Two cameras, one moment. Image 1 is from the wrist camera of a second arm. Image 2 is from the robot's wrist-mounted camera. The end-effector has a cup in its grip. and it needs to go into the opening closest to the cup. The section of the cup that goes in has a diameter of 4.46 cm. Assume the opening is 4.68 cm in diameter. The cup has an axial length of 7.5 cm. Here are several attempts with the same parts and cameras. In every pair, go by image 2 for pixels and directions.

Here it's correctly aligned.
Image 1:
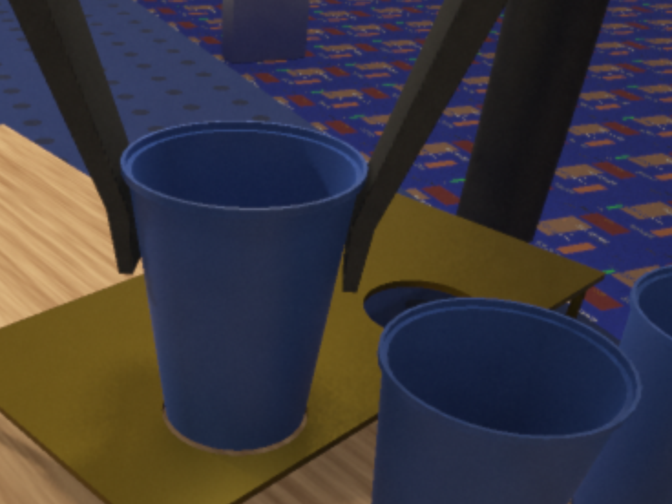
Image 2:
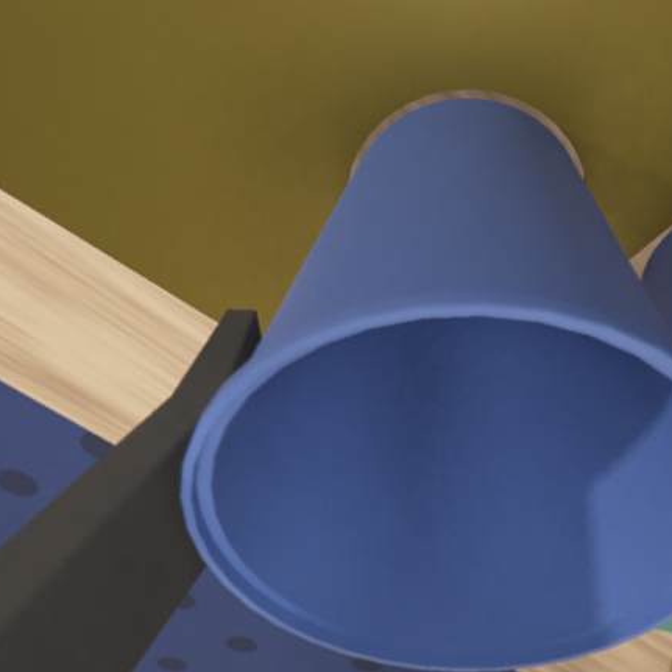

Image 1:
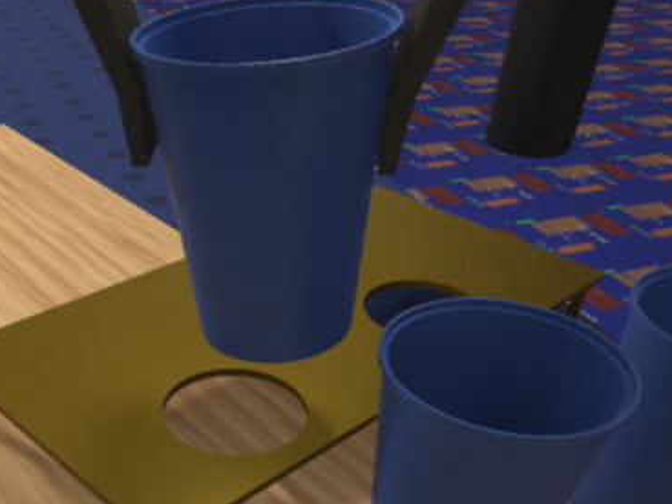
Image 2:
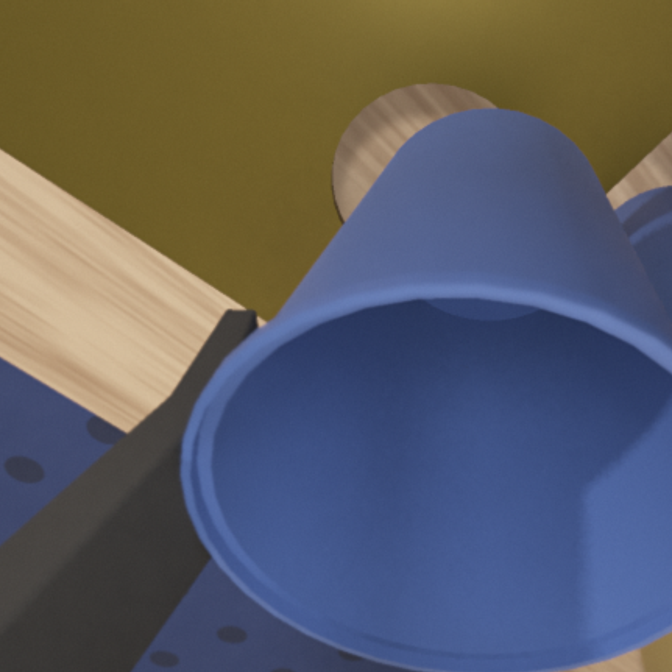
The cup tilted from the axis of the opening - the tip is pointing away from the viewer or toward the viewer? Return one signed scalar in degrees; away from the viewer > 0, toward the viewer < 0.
-1

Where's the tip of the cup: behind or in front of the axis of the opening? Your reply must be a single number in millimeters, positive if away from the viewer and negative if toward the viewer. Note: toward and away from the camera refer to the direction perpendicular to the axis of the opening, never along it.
-3.5

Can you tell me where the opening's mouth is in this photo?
(432, 189)

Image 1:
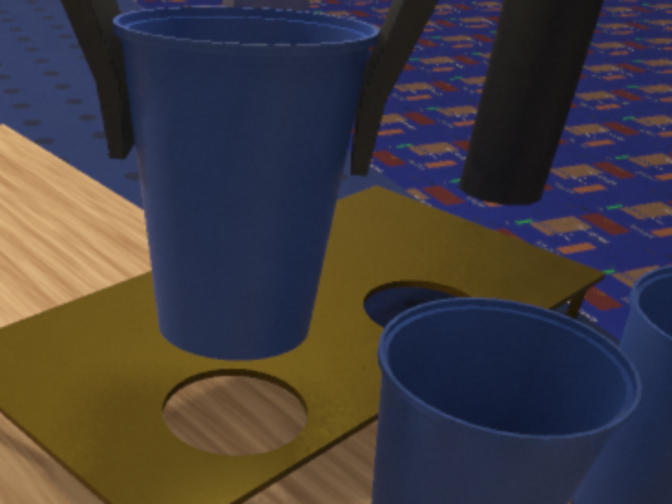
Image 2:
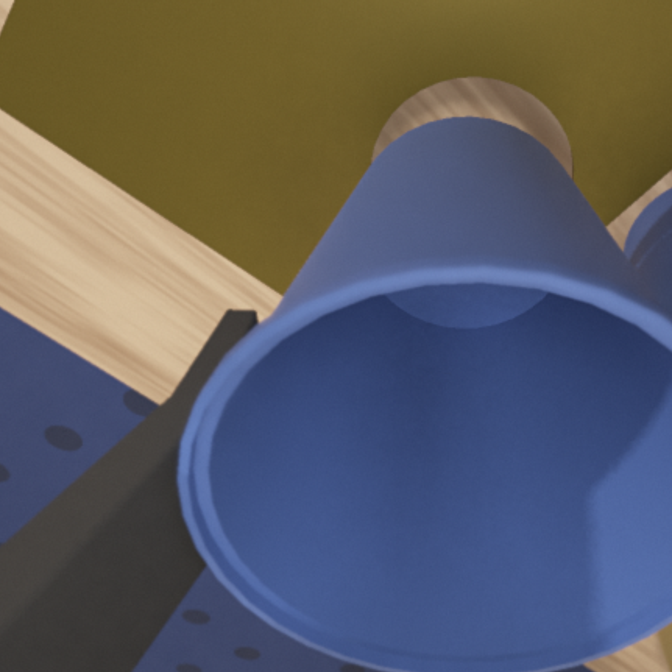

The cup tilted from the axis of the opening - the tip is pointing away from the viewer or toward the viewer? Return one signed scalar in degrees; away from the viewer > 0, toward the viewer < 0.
4

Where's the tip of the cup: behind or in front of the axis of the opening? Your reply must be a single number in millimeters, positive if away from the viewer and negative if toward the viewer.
-2.7

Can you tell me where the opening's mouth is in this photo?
(471, 183)
